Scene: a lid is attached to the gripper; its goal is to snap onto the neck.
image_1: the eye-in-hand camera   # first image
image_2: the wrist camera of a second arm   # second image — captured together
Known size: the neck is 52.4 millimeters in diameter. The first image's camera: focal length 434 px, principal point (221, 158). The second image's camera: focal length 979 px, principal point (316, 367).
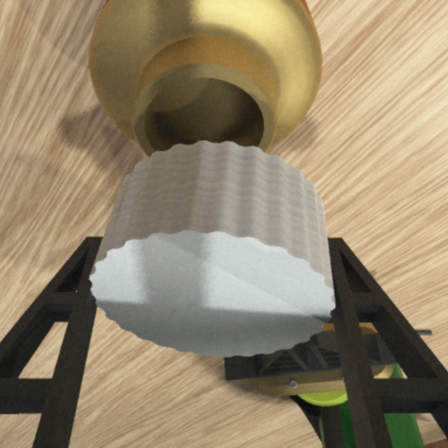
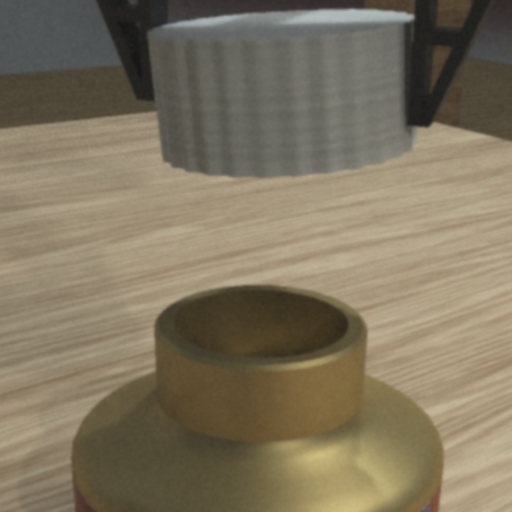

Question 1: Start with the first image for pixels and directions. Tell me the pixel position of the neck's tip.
(204, 129)

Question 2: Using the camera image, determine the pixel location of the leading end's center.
(219, 218)

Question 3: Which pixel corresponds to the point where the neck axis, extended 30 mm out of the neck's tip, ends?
(202, 189)

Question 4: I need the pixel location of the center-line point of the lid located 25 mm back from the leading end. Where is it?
(211, 299)

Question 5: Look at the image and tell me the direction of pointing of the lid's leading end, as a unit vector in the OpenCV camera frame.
[0.08, -0.68, 0.73]

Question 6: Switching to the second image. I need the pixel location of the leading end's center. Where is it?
(289, 146)

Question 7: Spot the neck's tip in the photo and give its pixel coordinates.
(261, 321)

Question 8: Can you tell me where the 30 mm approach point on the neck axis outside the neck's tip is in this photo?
(263, 202)

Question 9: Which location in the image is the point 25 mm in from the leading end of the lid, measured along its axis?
(282, 31)

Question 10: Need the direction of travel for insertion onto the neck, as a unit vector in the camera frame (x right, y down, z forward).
[-0.04, 0.90, 0.43]

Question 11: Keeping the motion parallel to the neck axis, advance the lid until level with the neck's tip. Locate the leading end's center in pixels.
(285, 320)

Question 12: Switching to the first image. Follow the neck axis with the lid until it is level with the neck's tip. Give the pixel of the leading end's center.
(219, 124)

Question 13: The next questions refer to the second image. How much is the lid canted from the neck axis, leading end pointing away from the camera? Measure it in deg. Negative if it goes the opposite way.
-1

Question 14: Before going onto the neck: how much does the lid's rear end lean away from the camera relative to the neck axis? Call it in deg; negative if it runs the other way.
1

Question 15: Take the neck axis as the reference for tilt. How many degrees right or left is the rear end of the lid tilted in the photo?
5° left.

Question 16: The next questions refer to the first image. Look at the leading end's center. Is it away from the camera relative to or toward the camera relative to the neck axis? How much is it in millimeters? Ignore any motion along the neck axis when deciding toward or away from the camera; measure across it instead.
Toward, 2.3 mm

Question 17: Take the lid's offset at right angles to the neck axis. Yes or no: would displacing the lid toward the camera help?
No

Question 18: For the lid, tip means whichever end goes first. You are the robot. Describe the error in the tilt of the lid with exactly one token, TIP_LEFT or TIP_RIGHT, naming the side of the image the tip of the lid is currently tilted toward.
TIP_RIGHT

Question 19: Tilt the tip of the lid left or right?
Left

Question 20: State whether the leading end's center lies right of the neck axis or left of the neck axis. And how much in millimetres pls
Right, 5.3 mm

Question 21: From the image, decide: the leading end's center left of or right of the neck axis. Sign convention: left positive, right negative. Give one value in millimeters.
-5.3
